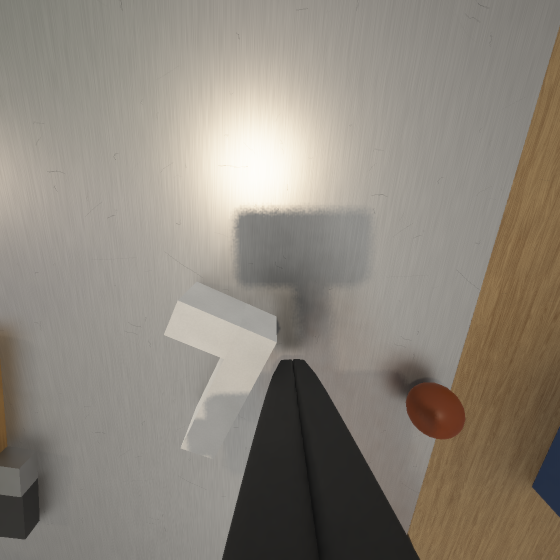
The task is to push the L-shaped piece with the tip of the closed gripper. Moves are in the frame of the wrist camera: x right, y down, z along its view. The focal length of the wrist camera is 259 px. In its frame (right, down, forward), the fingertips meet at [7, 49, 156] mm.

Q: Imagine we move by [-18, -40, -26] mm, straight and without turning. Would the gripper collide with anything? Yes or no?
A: Yes
